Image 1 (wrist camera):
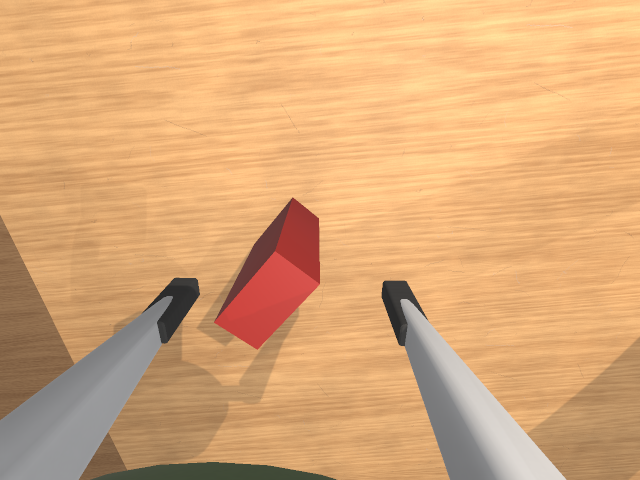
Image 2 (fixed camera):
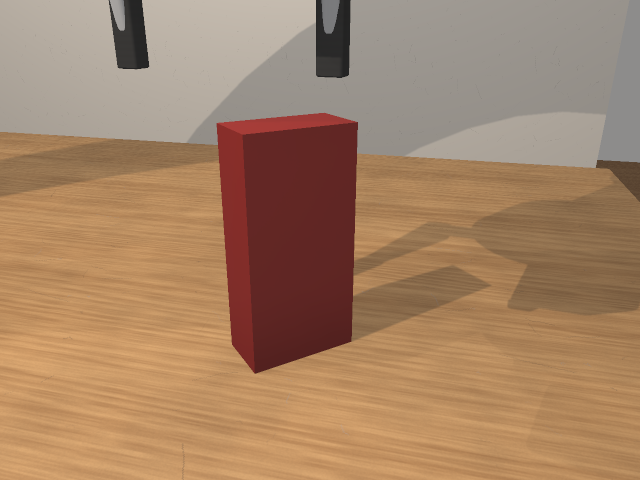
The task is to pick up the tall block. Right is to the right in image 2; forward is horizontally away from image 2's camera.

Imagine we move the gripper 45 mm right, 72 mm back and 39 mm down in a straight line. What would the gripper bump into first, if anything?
Nothing
